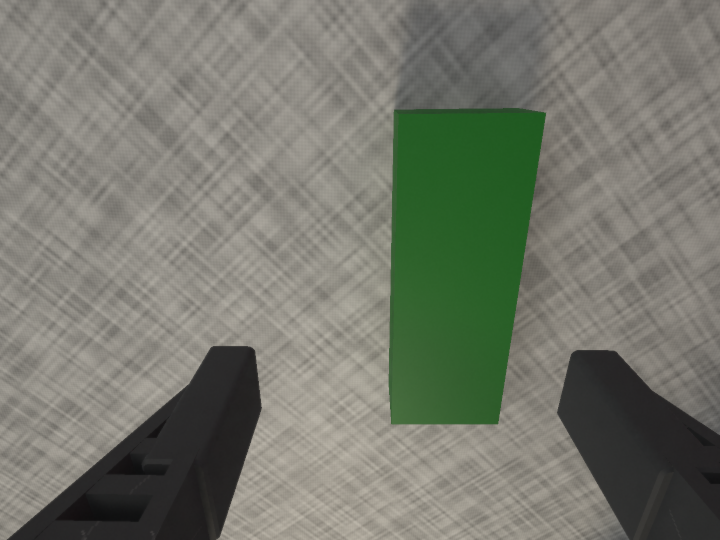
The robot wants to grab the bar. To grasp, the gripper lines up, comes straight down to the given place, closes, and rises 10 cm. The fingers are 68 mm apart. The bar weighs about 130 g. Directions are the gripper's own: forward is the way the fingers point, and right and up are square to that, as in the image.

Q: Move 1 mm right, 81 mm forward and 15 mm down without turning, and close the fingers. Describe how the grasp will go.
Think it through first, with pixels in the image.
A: Open fingertips: (310, 285) and (475, 287)
Their height above the table: 5 mm
Way in: a finger hits the bar at (488, 331).
Answer: A finger hits the bar on the way in.

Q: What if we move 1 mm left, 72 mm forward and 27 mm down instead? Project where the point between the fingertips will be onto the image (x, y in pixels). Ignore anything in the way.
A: (387, 322)

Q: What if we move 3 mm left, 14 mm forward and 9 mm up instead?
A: (395, 313)

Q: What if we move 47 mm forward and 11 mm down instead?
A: (395, 318)

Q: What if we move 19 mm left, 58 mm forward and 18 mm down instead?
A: (341, 318)

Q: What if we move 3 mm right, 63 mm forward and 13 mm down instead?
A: (400, 301)

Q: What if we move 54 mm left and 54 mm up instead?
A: (116, 125)

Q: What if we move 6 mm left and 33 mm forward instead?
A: (380, 310)
